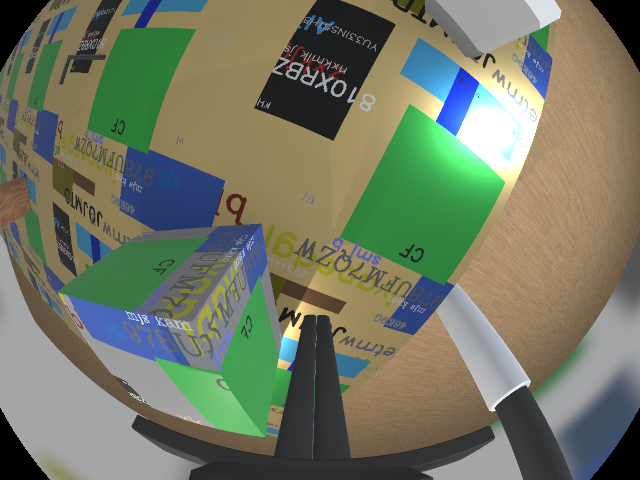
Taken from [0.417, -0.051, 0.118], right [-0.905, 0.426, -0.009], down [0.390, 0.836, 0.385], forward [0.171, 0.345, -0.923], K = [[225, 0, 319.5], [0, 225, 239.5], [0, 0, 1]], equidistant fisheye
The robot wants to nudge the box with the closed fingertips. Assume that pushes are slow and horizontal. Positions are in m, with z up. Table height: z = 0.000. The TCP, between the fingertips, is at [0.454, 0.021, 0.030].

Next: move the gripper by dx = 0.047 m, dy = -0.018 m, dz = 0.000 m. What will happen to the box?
It slides along with almost no turn.

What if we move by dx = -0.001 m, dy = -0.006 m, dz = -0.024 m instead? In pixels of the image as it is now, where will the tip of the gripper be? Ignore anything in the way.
[315, 283]

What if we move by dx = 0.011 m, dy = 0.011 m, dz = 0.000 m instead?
[307, 337]
